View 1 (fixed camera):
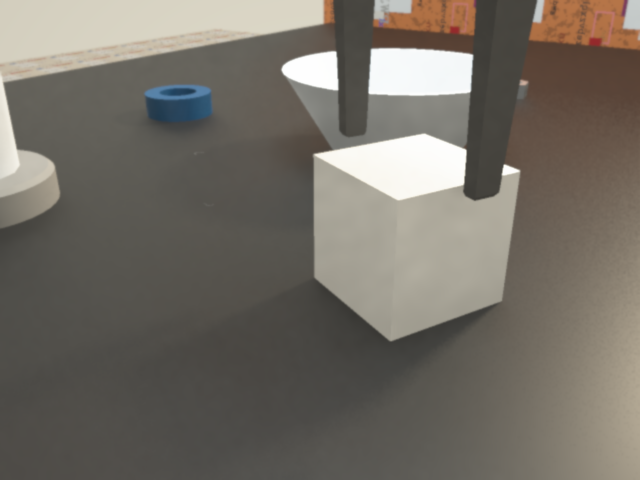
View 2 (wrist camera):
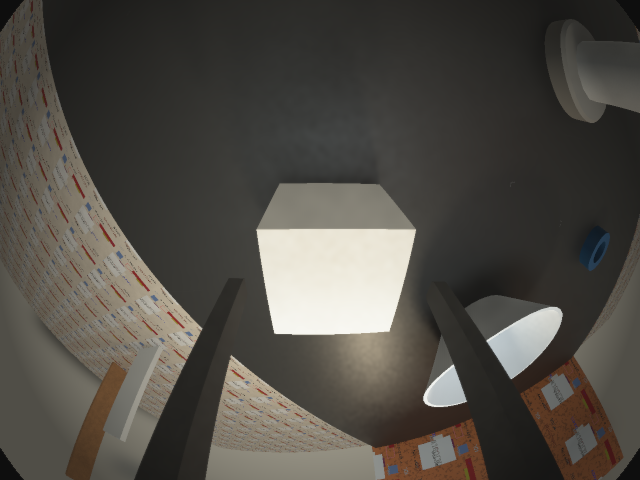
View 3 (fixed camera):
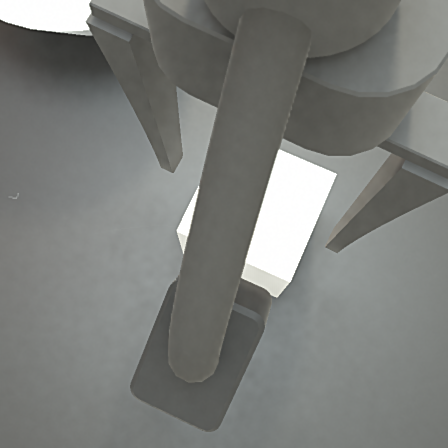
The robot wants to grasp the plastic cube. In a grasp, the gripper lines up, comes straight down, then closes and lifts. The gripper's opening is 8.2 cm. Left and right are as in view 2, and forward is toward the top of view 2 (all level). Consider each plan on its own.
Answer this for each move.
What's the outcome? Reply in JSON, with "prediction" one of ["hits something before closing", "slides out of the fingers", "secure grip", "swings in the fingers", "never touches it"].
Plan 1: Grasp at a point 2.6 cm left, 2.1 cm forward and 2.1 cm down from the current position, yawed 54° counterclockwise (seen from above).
{"prediction": "slides out of the fingers"}
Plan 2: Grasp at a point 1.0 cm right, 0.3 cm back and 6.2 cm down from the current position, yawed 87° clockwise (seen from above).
{"prediction": "hits something before closing"}
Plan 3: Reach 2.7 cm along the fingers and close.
{"prediction": "secure grip"}
